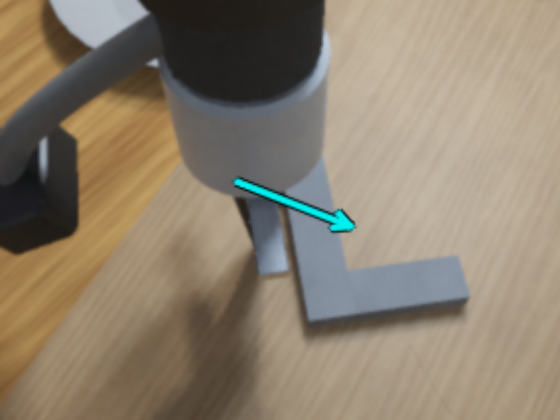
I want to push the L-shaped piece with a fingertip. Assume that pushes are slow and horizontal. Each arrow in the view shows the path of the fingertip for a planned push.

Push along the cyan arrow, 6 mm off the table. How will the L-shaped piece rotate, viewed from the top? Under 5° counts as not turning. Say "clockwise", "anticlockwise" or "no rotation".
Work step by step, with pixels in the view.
The push goes from (237, 181) to (350, 226).
In the view, it goes mostly right.
The center of mass is at (349, 255).
The push's line passes above the center of mass.
Pushing right, above the center of mass, turns it clockwise.
Answer: clockwise
